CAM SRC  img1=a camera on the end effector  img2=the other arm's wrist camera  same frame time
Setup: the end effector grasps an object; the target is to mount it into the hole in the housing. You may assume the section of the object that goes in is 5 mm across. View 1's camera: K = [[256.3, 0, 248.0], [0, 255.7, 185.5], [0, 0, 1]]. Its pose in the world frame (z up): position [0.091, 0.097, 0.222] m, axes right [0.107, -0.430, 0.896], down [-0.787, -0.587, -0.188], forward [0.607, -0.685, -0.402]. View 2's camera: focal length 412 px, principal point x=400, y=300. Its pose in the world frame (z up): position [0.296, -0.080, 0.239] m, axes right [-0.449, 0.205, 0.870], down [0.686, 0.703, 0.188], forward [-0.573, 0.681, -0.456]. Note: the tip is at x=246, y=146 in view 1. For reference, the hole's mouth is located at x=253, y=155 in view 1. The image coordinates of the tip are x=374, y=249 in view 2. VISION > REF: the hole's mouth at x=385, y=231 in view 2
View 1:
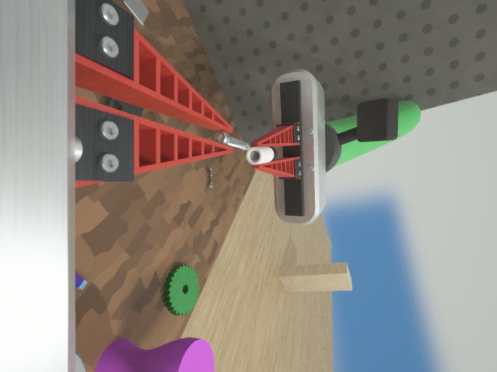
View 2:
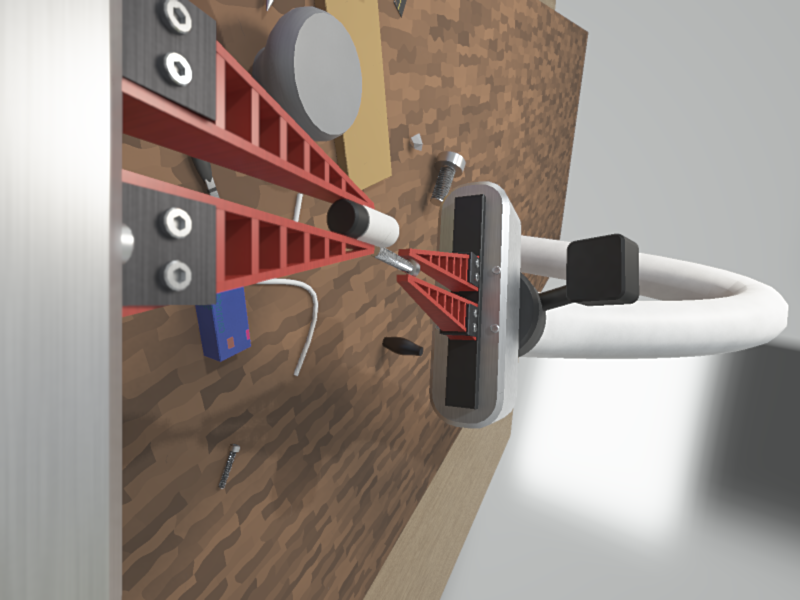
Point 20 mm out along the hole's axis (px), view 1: x=238, y=157
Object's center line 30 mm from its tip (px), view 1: x=221, y=138
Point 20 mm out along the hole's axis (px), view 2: x=408, y=239
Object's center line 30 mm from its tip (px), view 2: x=409, y=268
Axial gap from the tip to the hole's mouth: 0.5 mm
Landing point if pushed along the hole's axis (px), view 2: x=373, y=249
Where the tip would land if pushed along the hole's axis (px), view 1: x=246, y=146

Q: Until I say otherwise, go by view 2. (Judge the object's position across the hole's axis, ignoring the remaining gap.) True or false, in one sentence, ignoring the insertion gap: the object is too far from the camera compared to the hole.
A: True, it is too far from the camera.

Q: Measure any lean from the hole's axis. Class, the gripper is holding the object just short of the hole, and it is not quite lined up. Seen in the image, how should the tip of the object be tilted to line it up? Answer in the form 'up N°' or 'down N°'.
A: down 8°

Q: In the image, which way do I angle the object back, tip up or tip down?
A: Tip down

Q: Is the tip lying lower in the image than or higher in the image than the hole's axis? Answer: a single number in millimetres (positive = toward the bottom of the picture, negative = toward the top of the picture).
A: +7.0

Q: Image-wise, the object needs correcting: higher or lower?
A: Higher

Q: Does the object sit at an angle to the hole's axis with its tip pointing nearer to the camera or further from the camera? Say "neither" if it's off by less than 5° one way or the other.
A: neither
